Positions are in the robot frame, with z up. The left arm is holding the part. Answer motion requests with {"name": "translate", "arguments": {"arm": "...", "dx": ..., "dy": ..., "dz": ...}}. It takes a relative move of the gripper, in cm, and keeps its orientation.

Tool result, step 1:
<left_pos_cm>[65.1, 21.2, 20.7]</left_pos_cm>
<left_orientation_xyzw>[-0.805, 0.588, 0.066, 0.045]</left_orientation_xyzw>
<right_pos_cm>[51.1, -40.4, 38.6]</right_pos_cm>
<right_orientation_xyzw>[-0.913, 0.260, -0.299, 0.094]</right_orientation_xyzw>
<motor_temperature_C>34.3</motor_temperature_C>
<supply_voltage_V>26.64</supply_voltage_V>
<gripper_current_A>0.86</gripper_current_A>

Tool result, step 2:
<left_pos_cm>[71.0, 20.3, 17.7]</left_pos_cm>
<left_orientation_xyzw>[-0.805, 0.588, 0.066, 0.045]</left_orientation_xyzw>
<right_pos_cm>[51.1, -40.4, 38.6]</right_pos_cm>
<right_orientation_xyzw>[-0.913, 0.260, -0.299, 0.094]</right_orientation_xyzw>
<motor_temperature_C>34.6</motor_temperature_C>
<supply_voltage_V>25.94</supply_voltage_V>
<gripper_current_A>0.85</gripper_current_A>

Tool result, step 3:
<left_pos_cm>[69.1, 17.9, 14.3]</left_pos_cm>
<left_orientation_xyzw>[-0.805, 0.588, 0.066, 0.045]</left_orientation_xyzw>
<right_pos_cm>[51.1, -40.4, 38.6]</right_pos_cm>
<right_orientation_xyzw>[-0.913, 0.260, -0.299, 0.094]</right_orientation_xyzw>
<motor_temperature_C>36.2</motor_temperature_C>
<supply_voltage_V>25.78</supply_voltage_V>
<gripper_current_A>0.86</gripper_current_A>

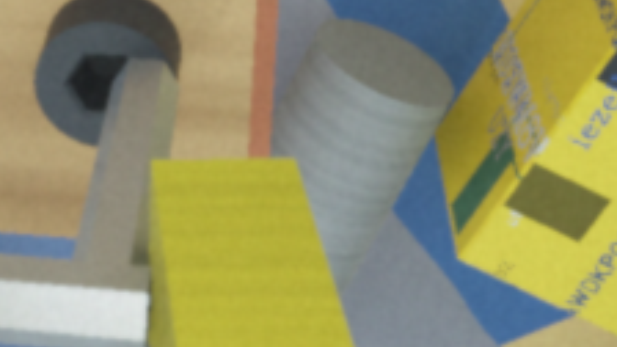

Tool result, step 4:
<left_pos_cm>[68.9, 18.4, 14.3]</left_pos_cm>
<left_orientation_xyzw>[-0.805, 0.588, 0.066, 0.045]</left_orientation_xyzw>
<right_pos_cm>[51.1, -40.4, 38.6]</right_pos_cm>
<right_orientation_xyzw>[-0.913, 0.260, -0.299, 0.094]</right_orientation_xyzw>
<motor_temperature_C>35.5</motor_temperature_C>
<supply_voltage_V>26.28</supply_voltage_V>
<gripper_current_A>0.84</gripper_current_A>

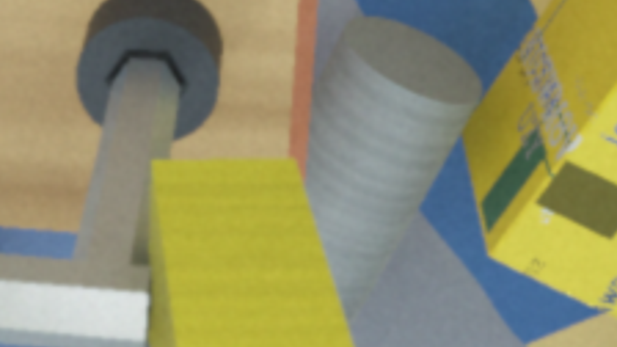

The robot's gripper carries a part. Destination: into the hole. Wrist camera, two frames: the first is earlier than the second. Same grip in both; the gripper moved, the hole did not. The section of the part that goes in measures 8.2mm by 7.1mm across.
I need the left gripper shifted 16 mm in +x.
{"name": "translate", "arguments": {"arm": "left", "dx": 1.6, "dy": 0.0, "dz": 0.0}}
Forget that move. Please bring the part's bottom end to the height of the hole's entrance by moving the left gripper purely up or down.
{"name": "translate", "arguments": {"arm": "left", "dx": 0.0, "dy": 0.0, "dz": 0.0}}
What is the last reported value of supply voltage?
26.28 V
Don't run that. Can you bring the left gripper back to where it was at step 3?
{"name": "translate", "arguments": {"arm": "left", "dx": 0.2, "dy": -0.5, "dz": 0.0}}
